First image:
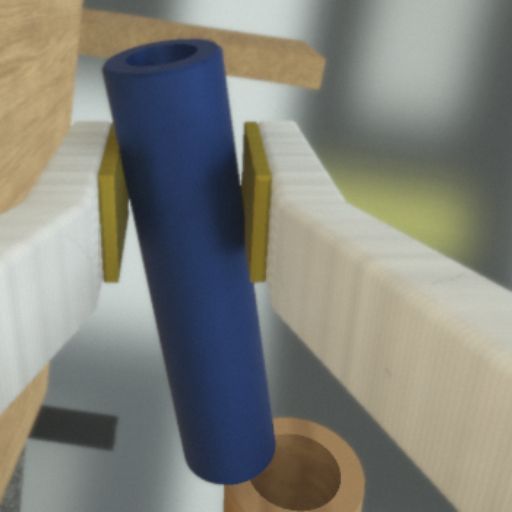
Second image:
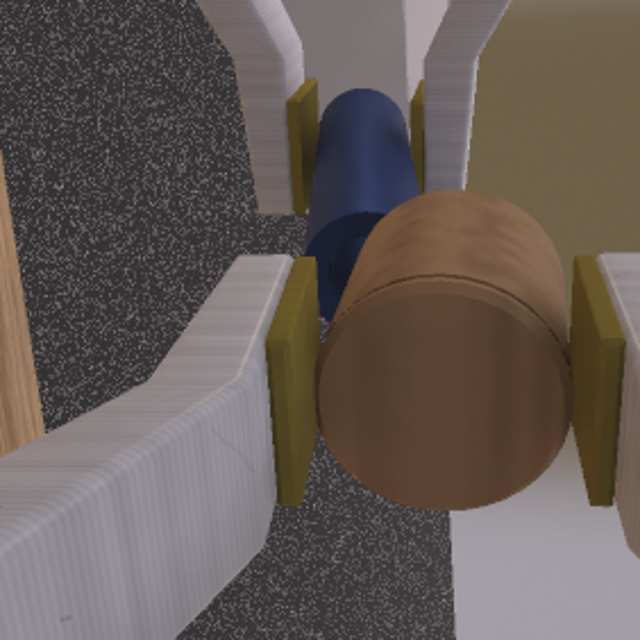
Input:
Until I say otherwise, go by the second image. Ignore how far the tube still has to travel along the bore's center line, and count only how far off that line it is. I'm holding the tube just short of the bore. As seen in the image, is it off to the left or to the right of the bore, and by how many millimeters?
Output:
To the left, 9.7 mm
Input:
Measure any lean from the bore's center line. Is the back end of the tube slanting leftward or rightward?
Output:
It slants leftward.
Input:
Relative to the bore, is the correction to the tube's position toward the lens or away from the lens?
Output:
Toward the lens
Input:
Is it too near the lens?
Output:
No
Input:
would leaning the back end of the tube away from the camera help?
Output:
no
